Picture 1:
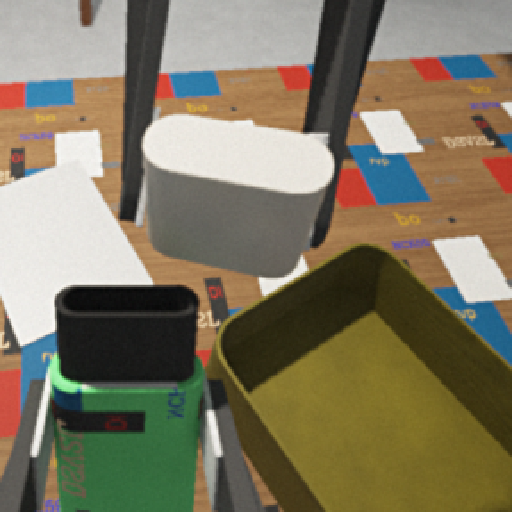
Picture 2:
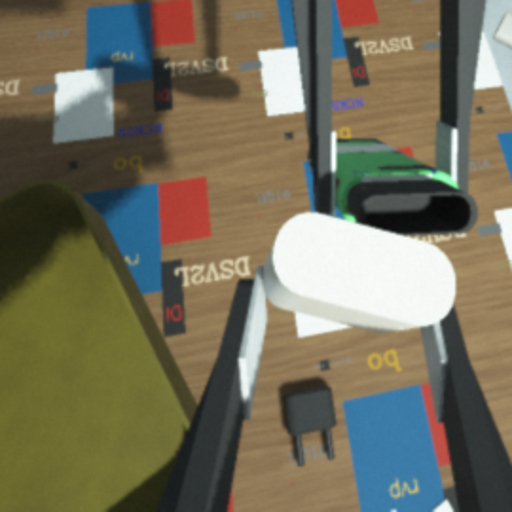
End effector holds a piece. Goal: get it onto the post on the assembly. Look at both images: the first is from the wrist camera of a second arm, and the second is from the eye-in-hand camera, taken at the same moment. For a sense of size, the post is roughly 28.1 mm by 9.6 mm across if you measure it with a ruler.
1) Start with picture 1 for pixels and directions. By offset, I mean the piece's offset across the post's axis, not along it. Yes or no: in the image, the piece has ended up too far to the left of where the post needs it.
No

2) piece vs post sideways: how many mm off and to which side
18.7 mm, right

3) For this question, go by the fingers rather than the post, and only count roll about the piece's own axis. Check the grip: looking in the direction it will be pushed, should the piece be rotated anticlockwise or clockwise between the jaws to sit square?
It should be rotated anticlockwise between the jaws.

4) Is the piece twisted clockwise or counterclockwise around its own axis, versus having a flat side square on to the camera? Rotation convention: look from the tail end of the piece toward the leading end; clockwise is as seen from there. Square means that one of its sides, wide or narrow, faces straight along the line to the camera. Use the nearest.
Clockwise

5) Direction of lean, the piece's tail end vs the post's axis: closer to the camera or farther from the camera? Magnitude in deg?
26° closer

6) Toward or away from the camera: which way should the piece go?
Toward the camera

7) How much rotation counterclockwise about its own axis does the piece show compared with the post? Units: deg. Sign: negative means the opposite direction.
-17

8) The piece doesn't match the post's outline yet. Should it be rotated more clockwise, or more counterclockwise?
It should be rotated more counterclockwise.
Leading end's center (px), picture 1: (222, 241)
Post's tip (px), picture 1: (126, 299)
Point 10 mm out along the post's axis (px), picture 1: (126, 255)
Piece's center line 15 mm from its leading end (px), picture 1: (228, 198)
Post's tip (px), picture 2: (419, 214)
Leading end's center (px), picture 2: (335, 286)
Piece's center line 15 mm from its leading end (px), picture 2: (349, 277)
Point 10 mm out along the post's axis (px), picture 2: (433, 226)
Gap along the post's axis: 4.9 mm
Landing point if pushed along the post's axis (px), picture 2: (332, 278)
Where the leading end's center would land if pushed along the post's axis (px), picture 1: (220, 260)

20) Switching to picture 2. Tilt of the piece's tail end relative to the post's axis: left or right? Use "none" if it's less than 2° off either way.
Right

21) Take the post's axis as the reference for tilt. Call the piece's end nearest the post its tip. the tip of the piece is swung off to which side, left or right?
left
